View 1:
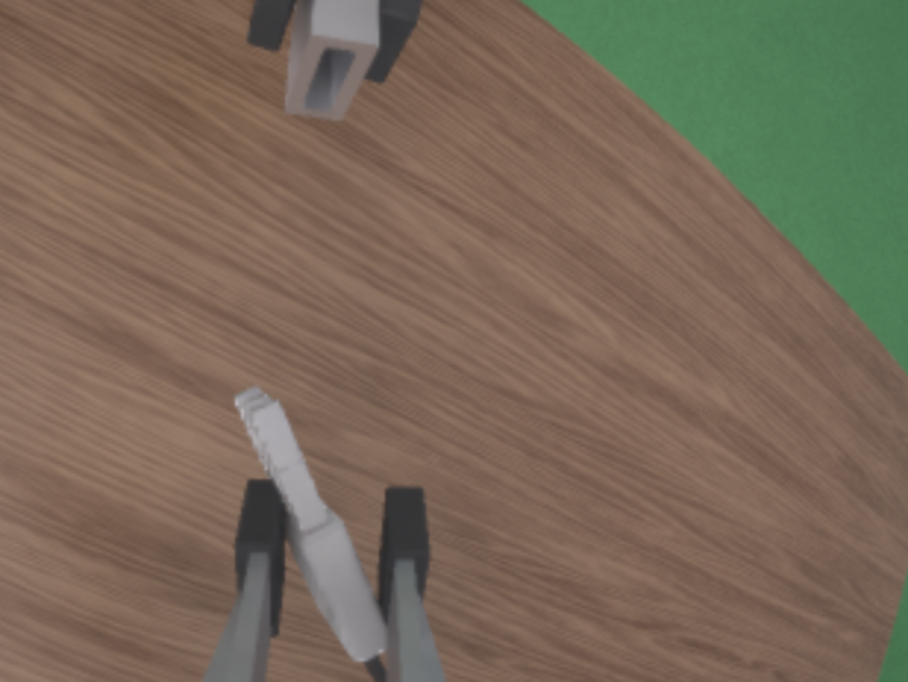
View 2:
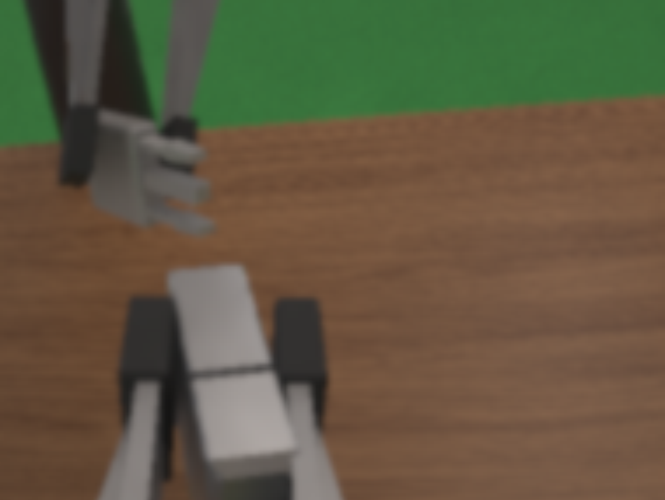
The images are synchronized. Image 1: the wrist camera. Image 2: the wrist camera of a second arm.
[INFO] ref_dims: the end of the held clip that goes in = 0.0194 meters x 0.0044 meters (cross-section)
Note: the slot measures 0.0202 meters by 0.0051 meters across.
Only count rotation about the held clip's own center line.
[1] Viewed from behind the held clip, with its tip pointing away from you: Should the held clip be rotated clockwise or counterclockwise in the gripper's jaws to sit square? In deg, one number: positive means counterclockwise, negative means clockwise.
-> 19
